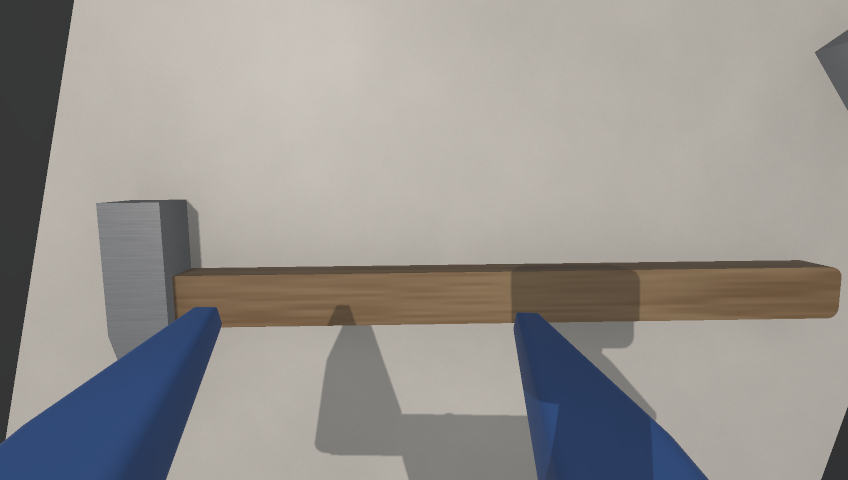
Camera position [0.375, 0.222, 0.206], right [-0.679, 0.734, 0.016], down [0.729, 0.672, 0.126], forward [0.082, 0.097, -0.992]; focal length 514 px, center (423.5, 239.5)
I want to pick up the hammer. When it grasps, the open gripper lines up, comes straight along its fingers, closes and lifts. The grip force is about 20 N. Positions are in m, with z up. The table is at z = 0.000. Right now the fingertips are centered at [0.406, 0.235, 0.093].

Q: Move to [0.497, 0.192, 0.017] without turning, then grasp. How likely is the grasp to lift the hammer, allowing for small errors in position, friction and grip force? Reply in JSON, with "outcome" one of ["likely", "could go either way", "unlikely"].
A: {"outcome": "likely"}

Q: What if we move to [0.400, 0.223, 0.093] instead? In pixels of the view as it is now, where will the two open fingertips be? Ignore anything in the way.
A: [190, 259] and [490, 264]

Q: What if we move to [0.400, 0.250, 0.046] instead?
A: [324, 291] and [532, 294]

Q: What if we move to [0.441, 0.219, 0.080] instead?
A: [97, 358] and [361, 362]

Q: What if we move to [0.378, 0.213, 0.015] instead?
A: [302, 162] and [482, 166]

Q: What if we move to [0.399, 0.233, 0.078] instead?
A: [254, 271] and [516, 276]

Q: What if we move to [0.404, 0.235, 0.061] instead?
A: [266, 281] and [496, 285]

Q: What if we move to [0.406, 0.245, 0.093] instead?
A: [253, 345] and [546, 349]

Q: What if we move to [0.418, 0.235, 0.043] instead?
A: [254, 300] and [459, 303]
